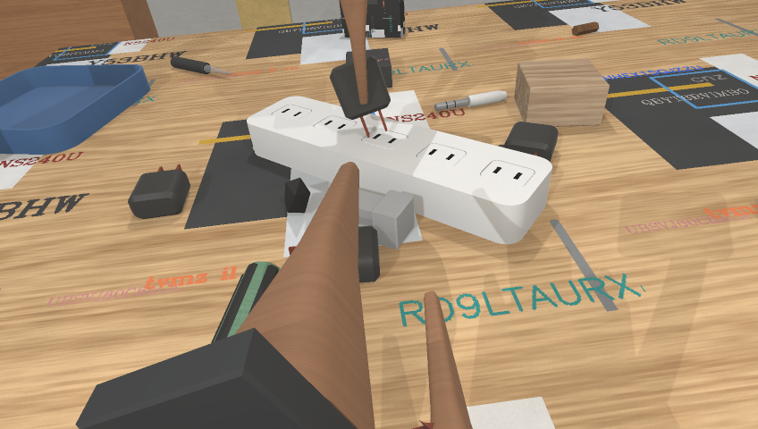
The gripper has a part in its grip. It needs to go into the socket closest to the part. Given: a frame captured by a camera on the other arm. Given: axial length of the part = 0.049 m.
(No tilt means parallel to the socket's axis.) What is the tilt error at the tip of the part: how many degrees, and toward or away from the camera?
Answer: 9° toward the camera
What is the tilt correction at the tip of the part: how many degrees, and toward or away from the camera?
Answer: 9° away from the camera
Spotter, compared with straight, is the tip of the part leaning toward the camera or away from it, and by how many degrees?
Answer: Toward the camera, 9°
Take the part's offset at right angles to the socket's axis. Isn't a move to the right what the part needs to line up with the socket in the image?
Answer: Yes
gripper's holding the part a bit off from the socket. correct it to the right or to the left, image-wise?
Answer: to the right
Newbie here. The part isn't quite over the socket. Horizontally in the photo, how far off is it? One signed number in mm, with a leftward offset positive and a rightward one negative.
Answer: +4.4 mm
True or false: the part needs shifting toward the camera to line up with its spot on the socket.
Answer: True
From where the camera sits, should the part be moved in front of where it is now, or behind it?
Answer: in front
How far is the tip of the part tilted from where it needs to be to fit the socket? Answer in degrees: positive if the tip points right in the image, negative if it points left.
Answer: +15°
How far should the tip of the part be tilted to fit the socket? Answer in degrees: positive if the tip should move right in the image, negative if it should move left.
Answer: -15°
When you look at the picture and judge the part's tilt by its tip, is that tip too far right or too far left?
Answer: The tip is too far right.
